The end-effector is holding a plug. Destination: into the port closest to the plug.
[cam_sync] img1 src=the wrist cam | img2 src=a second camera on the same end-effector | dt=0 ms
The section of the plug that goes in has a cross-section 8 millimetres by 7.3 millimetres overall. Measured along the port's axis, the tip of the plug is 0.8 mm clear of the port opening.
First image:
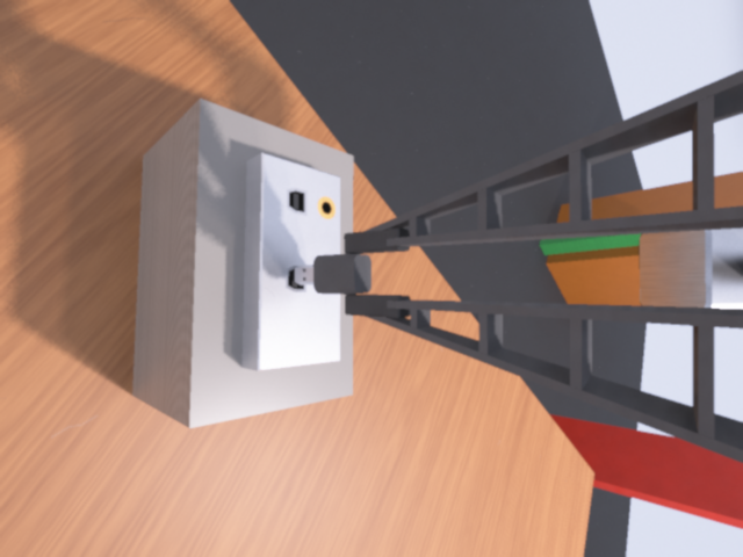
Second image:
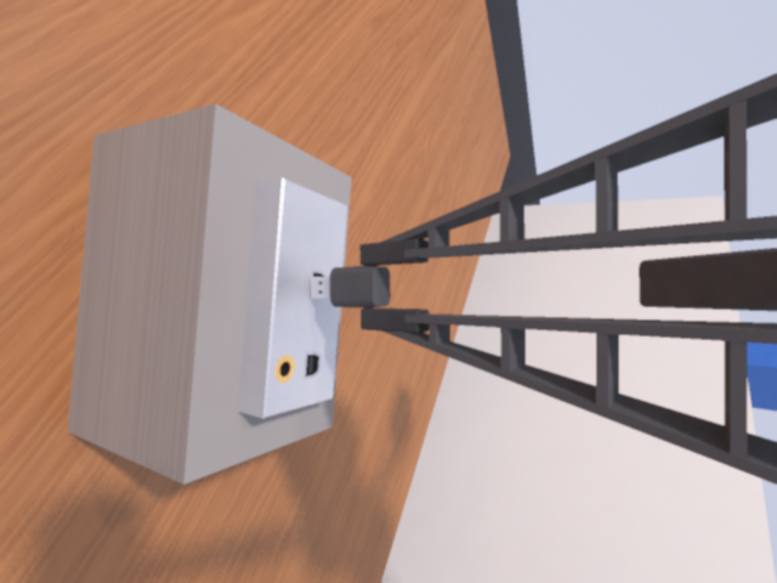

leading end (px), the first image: (301, 274)
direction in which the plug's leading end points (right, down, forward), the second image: [-0.80, 0.00, 0.61]
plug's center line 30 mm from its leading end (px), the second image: (376, 286)
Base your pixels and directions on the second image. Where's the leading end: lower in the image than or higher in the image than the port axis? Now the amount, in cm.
lower, 0.17 cm
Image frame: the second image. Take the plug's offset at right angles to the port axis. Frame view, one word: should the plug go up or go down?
up
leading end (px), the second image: (317, 287)
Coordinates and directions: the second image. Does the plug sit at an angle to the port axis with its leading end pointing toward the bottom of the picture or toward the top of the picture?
down
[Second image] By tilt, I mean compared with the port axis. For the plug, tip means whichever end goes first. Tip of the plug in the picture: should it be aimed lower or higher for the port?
higher
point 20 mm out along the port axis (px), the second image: (361, 285)
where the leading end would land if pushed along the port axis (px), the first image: (300, 275)
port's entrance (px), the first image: (296, 278)
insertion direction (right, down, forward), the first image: [-0.70, 0.06, 0.71]
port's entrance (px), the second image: (318, 283)
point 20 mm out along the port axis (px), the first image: (326, 275)
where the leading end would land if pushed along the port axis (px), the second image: (315, 287)
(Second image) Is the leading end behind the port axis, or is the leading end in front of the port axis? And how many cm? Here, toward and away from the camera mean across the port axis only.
in front, 0.20 cm
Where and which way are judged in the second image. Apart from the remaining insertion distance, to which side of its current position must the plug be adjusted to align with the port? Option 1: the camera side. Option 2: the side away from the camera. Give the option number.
2
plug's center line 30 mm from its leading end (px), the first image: (358, 273)
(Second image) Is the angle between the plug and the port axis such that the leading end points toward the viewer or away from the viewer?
away
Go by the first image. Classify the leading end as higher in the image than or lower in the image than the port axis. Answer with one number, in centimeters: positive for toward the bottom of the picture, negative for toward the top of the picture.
-0.14
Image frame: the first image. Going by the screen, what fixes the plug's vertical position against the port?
Bring it lower
